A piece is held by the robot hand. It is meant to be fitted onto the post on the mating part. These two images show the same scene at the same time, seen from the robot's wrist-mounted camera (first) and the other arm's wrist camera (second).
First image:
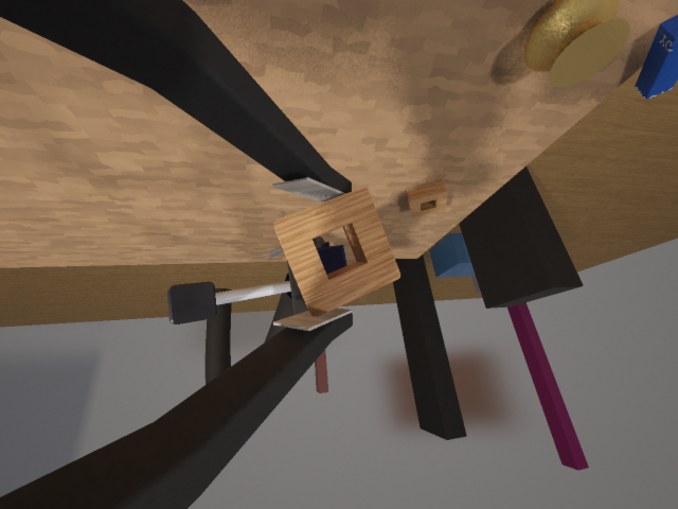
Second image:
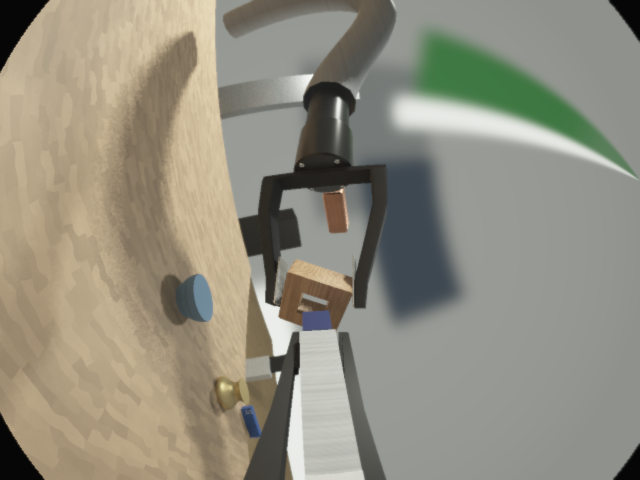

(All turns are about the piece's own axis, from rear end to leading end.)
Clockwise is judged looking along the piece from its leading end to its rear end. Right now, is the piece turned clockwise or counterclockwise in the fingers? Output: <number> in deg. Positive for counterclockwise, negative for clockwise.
-22
